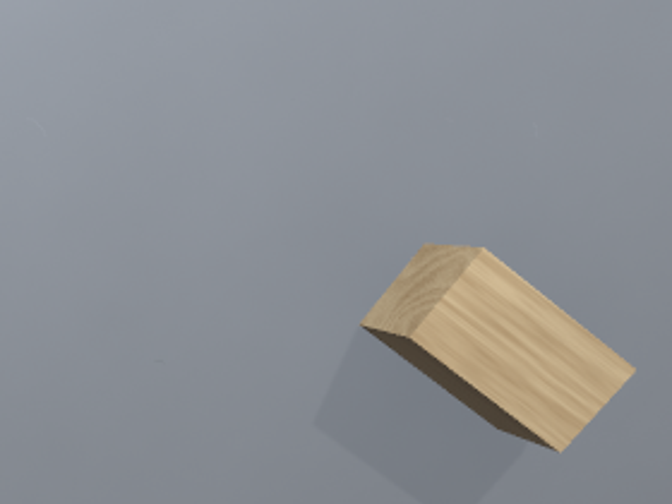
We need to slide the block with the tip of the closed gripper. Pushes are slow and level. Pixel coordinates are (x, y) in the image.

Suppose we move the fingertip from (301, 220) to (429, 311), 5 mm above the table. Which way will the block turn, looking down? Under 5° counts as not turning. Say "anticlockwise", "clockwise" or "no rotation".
no rotation
